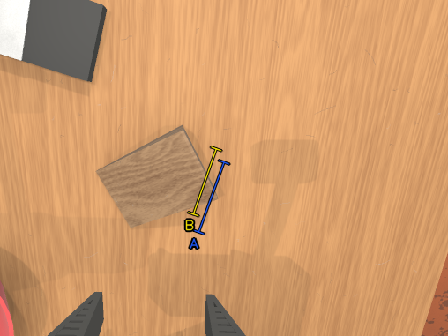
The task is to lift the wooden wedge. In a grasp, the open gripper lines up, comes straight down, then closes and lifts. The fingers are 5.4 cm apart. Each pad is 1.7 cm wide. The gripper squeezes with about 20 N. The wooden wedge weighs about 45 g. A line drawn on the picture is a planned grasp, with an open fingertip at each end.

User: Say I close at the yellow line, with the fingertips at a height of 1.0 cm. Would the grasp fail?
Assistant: Yes
